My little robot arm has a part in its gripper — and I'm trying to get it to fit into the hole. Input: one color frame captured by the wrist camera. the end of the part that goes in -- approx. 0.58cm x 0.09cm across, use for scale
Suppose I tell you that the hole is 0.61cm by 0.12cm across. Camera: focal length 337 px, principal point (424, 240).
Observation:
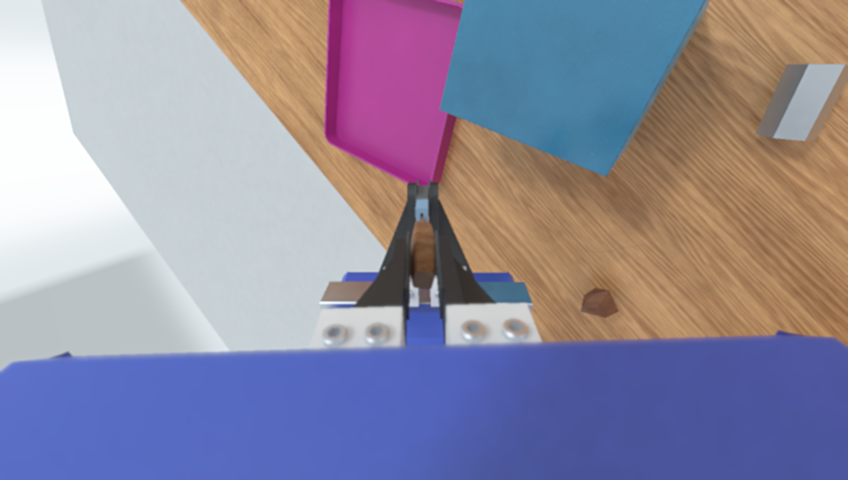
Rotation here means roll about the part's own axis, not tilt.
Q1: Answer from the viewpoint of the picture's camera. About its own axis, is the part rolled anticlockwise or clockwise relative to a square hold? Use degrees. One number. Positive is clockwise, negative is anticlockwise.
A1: 13.1
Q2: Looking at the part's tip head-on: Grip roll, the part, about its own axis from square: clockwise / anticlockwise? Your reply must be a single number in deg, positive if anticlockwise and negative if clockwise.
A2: 13.1
